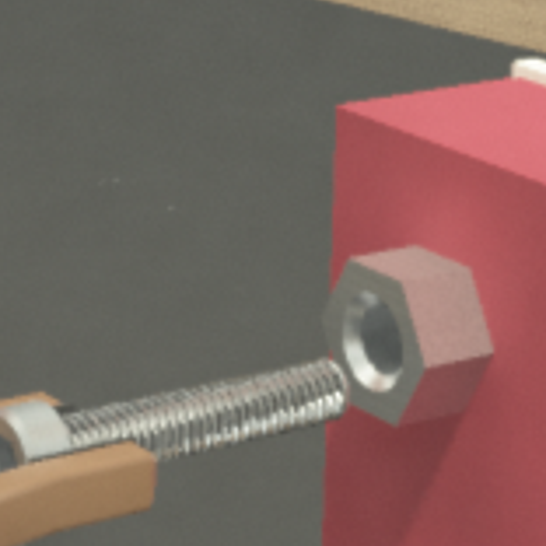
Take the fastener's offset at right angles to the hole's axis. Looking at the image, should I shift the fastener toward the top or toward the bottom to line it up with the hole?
Shift it toward the top of the image.
